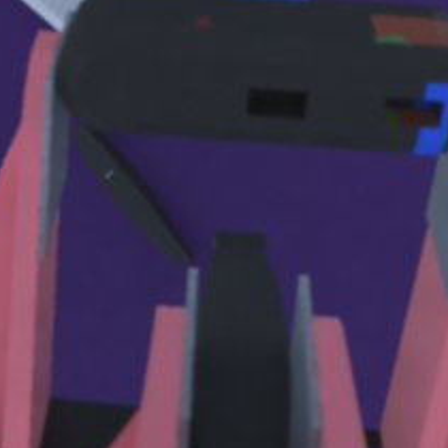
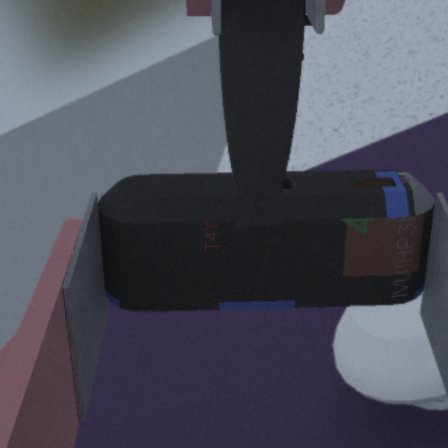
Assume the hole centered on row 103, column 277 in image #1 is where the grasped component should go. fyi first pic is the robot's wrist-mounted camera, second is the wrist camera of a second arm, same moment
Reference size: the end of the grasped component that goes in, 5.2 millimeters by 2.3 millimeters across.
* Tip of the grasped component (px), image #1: (239, 241)
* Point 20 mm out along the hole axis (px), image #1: (282, 188)
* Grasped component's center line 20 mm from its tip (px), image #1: (239, 344)
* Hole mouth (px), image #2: (269, 184)
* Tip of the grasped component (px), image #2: (257, 222)
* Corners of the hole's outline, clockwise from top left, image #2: (245, 179), (290, 179), (292, 188), (247, 189)
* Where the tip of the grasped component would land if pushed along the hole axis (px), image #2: (257, 239)
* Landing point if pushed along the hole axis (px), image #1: (239, 231)

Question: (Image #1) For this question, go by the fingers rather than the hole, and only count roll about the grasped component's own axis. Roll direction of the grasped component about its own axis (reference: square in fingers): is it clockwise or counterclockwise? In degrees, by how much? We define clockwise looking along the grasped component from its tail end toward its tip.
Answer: 0 degrees

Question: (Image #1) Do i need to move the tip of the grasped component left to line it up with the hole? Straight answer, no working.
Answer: No

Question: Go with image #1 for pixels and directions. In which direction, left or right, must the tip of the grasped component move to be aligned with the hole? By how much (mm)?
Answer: 4.3 mm right

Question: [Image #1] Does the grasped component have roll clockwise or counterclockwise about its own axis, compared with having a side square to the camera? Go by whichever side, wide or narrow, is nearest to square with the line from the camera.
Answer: Clockwise

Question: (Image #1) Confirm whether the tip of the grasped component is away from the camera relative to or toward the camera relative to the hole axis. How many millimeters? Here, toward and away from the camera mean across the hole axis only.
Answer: 14.3 mm away

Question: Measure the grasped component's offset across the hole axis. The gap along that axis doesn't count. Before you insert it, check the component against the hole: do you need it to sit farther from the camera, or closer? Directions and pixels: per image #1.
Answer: Closer
